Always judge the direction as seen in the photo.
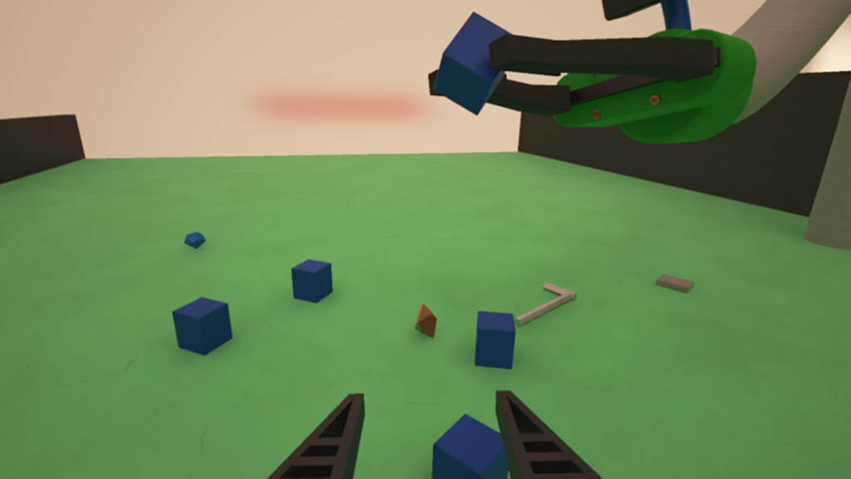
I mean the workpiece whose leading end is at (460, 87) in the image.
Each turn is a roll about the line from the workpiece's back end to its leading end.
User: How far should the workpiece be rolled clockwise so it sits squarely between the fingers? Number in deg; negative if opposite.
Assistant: +32
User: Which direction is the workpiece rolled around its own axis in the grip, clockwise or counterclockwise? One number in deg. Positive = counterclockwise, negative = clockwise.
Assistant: +32
